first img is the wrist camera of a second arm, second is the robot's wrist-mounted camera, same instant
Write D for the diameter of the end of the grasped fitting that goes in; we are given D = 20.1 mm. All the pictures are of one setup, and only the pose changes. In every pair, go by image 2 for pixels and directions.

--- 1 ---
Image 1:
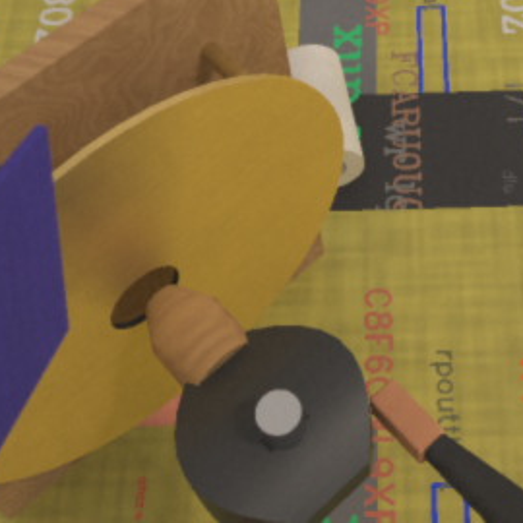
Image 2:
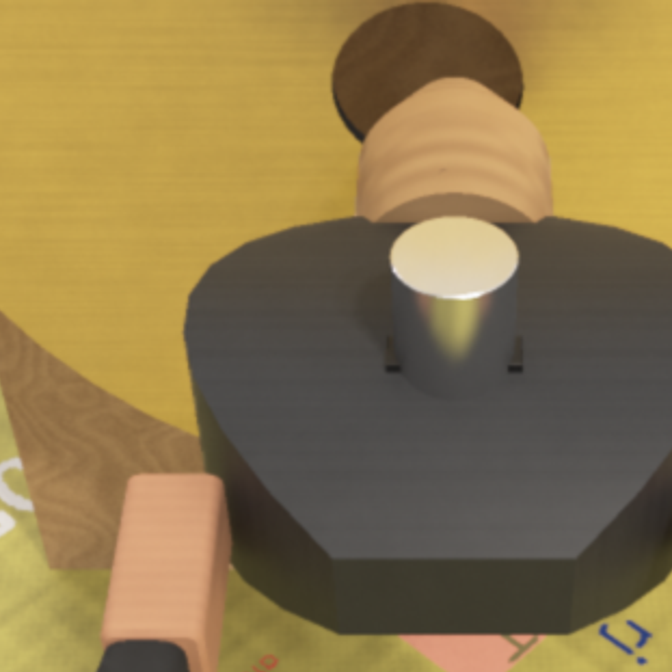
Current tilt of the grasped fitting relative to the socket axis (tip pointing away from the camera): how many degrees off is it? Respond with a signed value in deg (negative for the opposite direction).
0.0

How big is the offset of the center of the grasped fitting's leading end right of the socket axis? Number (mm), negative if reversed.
3

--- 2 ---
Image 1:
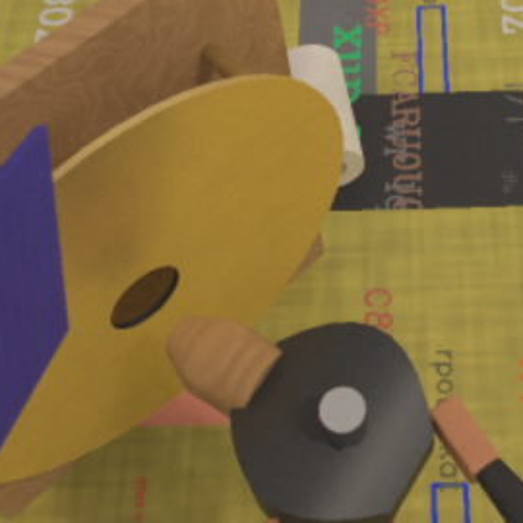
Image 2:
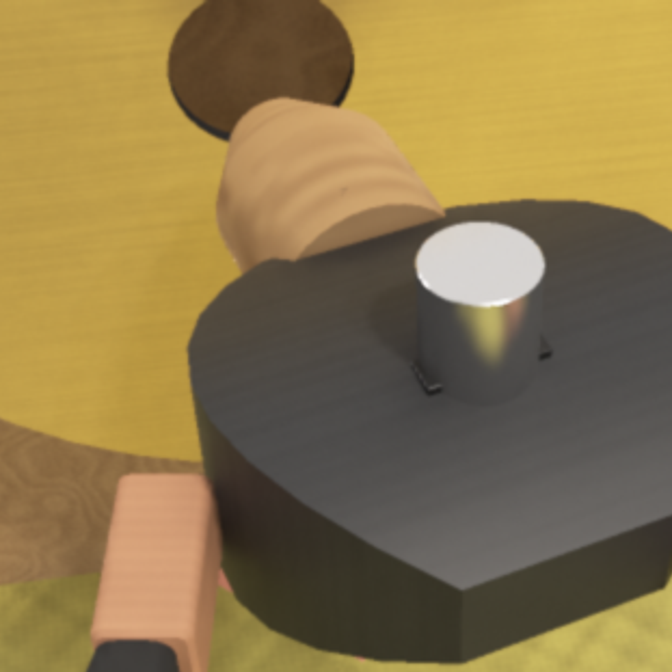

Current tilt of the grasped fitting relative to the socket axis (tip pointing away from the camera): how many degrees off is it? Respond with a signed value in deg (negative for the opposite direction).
-1.5

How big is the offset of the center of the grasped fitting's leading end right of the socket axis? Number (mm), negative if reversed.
0

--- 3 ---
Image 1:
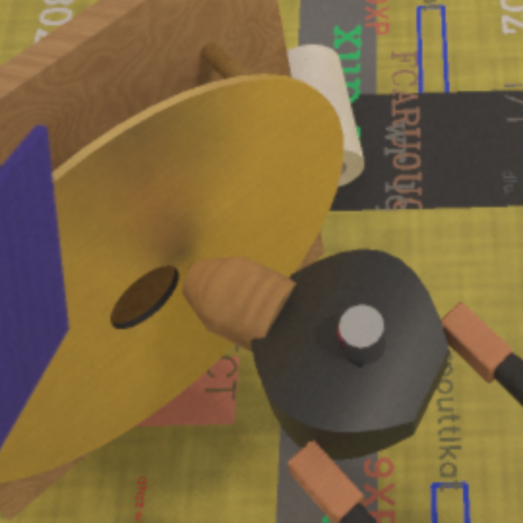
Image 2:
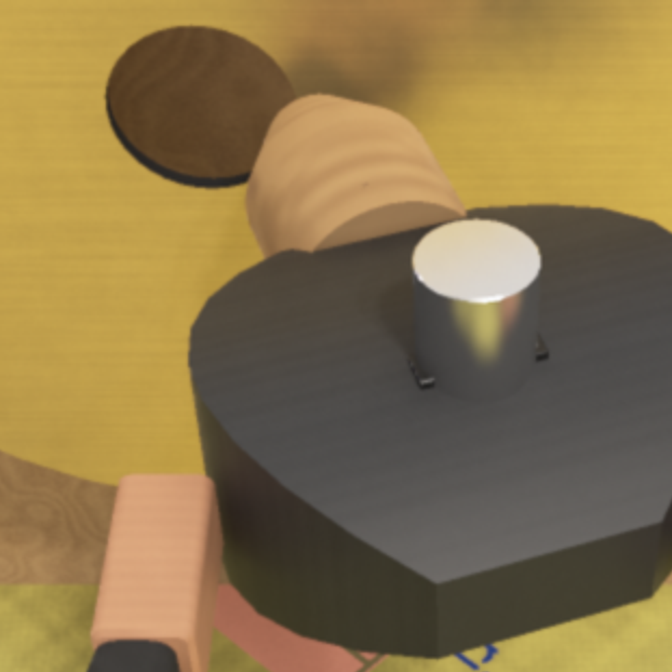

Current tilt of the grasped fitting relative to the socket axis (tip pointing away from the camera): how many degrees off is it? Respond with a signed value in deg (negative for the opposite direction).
4.1

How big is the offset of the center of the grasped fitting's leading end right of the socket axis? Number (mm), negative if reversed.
12

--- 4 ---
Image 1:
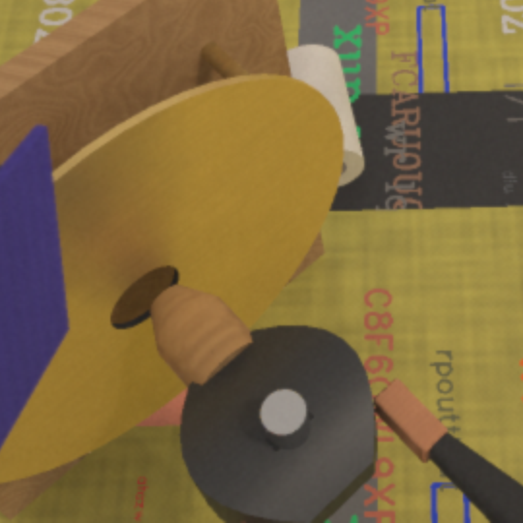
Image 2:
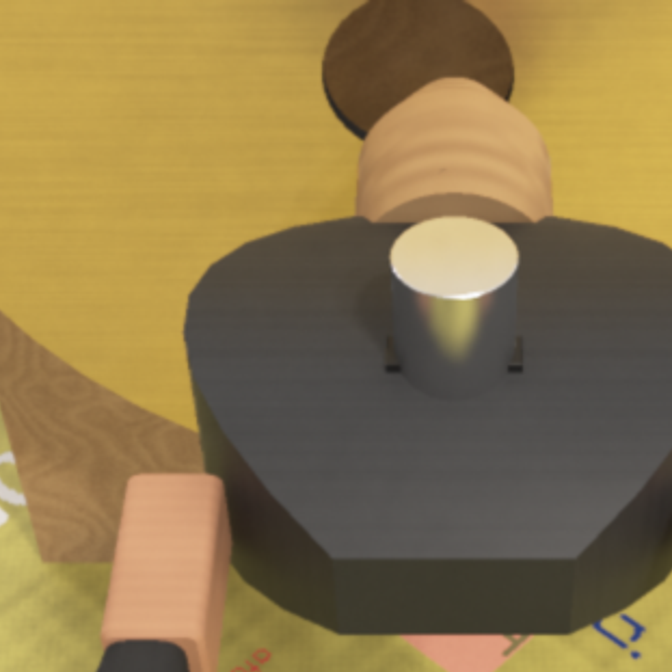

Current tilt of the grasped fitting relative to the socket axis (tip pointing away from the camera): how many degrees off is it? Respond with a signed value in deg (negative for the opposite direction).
0.0

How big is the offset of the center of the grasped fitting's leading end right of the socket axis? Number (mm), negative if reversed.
4
